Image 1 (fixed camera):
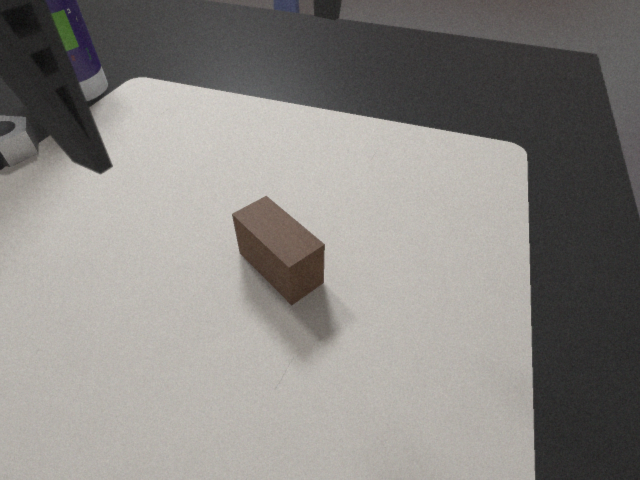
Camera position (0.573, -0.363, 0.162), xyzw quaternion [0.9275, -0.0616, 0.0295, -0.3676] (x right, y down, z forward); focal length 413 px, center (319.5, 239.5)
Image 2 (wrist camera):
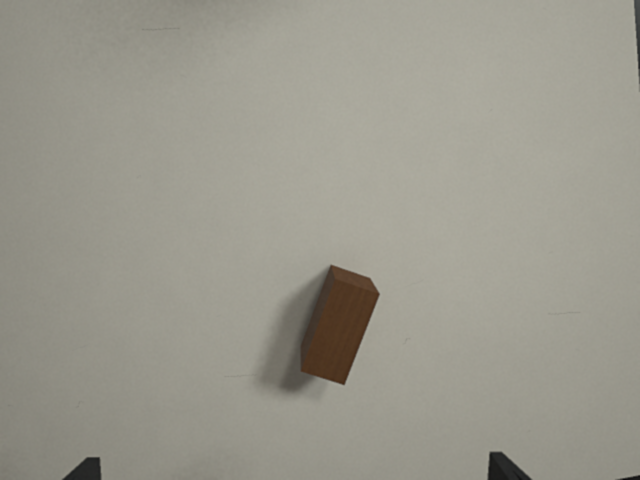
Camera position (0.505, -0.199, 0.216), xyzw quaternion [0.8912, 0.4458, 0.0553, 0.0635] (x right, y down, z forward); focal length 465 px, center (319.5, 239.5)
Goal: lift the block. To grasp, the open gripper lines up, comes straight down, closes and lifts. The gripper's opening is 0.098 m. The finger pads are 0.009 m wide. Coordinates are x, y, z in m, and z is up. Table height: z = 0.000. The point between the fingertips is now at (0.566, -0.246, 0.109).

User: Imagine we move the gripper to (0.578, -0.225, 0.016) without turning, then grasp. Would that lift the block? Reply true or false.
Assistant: true
